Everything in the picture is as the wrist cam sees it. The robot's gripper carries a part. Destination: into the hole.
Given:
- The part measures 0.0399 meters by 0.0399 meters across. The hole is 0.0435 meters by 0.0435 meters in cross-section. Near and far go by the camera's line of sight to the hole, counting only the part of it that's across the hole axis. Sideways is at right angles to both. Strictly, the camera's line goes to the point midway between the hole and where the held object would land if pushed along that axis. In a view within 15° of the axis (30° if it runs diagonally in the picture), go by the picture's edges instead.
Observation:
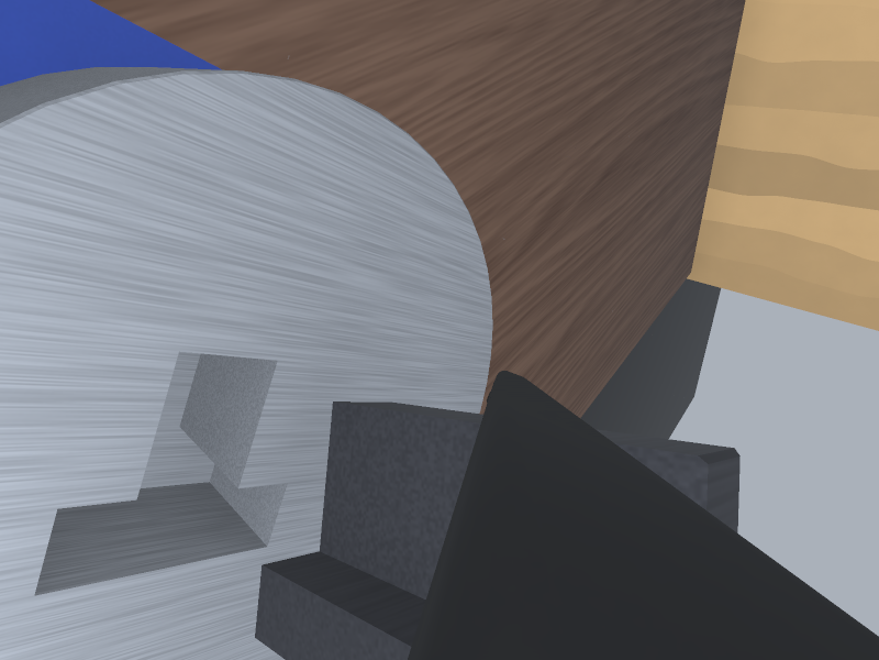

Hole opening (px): (200, 464)
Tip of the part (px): (353, 501)
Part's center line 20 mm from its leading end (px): (426, 525)
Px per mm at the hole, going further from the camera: 4.2
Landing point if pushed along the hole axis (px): (302, 458)
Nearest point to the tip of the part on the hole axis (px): (248, 517)
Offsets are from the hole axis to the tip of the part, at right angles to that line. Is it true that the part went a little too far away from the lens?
Yes
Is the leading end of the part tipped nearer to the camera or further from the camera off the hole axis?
Further
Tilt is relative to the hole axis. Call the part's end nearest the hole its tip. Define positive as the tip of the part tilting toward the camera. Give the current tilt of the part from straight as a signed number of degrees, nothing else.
-13
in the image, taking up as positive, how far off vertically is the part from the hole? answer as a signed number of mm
+14.1 mm
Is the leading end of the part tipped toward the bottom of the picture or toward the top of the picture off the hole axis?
Down
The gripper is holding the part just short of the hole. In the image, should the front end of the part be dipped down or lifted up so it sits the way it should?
up
